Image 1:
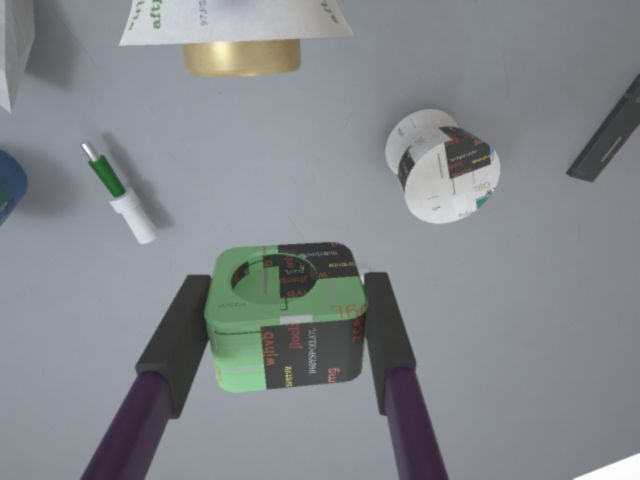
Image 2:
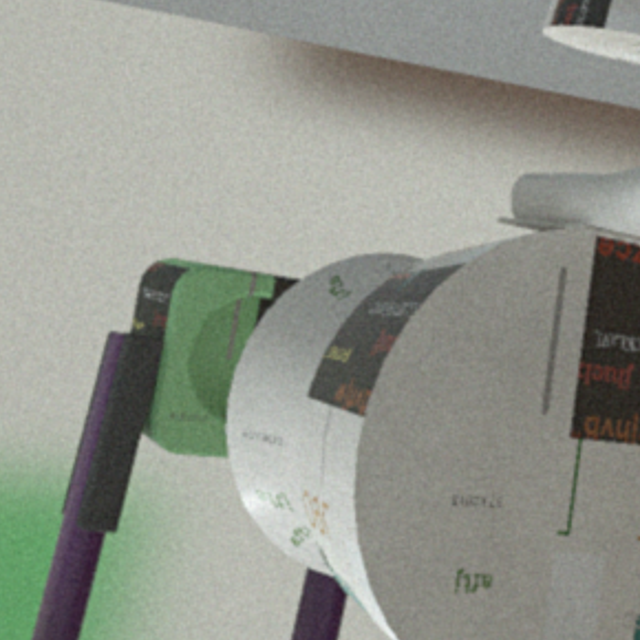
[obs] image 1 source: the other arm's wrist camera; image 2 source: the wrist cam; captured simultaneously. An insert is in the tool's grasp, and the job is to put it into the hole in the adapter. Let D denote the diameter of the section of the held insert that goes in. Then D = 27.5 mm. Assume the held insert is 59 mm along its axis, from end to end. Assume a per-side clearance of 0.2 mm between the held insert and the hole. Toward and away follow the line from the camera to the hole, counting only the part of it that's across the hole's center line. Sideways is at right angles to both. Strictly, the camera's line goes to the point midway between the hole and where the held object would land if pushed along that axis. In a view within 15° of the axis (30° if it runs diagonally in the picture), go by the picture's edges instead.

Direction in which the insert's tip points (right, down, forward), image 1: [0.04, 0.89, 0.45]
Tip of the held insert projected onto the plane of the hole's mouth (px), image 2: [239, 359]

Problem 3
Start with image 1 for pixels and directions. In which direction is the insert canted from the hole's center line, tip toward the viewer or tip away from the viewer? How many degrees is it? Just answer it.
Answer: Toward, 3°
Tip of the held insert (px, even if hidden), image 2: [366, 409]
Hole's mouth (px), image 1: [274, 274]
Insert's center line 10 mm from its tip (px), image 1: [240, 25]
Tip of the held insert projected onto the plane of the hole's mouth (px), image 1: [263, 275]
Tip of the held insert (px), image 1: [245, 71]
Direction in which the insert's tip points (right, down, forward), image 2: [-0.49, 0.00, 0.87]
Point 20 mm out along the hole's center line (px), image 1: [270, 220]
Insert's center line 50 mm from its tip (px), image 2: [532, 457]

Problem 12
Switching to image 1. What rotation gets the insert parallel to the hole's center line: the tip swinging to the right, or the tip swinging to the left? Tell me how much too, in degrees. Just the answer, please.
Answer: Left, 2°
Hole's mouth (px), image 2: [254, 360]

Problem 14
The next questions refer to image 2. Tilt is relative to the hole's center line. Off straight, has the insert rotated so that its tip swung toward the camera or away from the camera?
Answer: Away from the camera

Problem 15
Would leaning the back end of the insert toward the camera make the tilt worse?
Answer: Yes
